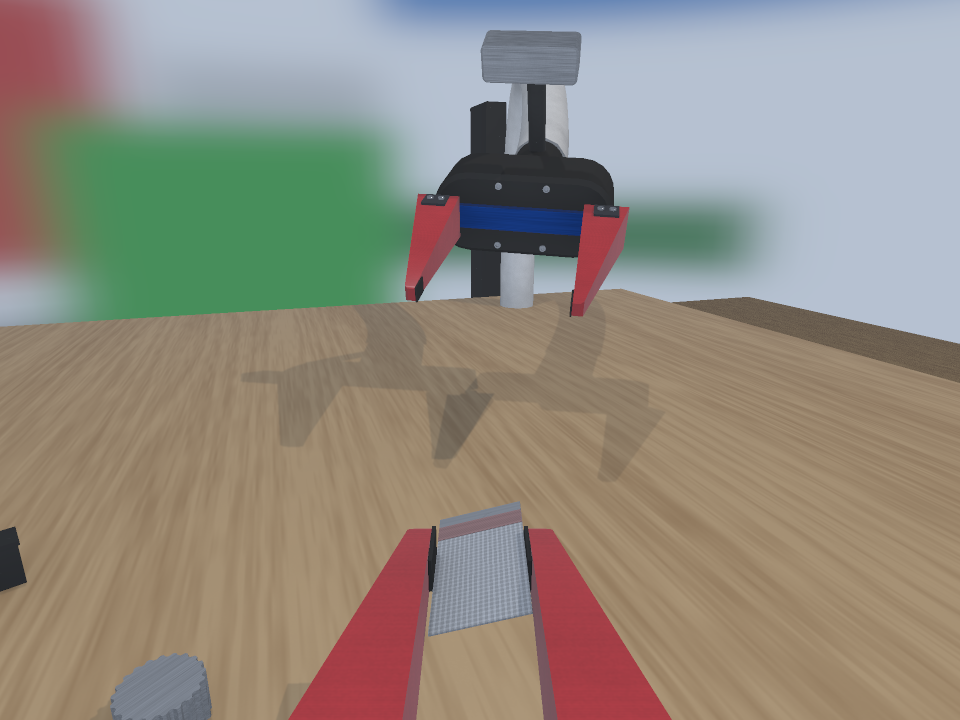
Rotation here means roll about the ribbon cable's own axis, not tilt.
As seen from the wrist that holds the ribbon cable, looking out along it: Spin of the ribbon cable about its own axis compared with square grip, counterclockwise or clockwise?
Counterclockwise
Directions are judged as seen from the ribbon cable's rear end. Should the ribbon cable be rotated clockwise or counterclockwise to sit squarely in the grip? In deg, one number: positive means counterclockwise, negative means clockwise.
-15
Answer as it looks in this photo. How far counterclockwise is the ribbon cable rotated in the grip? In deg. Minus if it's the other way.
15
